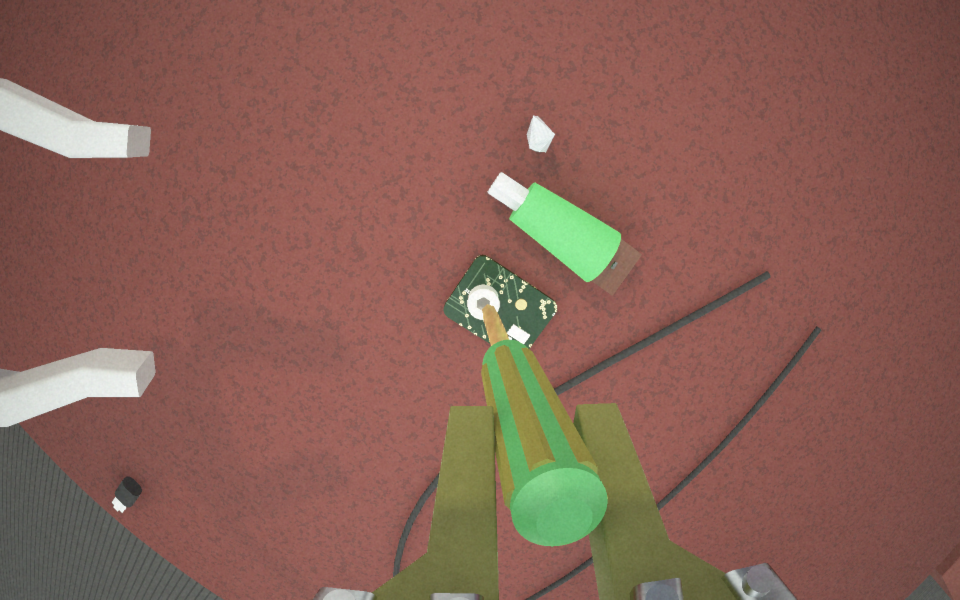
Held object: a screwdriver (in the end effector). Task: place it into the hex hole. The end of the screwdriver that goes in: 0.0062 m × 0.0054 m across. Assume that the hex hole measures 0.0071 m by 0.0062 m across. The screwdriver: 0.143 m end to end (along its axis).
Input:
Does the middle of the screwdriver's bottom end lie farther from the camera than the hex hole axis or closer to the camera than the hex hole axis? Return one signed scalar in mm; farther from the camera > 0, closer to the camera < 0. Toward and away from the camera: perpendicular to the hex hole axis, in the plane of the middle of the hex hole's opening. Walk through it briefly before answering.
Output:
Tip at [488, 311], hex hole at [483, 304]
Gap along the axis ≈ 22.8 mm
Pushed straight in, it lands at [488, 296]
Its miss has a component of 8.1 px closer to the camera
Scale that way ≈ 2.07 px/mm
Offset = 8.1 / 2.07 = 3.9 mm
Answer: -3.9
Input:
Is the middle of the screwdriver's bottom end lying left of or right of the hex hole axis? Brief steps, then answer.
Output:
Tip at [488, 311], hex hole at [483, 304]
Gap along the axis ≈ 22.8 mm
Pushed straight in, it lands at [488, 296]
Its miss has a component of 4.8 px right
Scale that way ≈ 2.15 px/mm
Offset = 4.8 / 2.15 = 2.2 mm
Answer: Right
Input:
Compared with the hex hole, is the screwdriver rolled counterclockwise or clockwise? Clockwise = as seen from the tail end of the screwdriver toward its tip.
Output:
Counterclockwise
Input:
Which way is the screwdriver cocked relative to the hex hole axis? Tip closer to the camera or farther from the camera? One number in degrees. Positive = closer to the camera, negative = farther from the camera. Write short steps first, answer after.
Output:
If it were straight, the screwdriver would be seen about 17° from end-on
It's seen about 12° from end-on
Its tail end leans 17 - 12 = 5° closer to the camera, so its tip points farther from the camera
Answer: -5
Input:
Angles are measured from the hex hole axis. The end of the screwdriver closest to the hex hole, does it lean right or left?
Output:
It leans left.
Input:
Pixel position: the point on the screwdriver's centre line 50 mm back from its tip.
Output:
[500, 342]
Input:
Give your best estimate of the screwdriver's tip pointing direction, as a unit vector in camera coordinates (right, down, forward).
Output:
[-0.05, -0.18, 0.98]
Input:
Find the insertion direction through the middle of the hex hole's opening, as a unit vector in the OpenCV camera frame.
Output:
[0.00, -0.27, 0.96]
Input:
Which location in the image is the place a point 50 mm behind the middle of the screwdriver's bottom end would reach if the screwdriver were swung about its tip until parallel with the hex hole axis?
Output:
[491, 357]
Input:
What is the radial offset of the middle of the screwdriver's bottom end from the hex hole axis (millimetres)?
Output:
4.5 mm
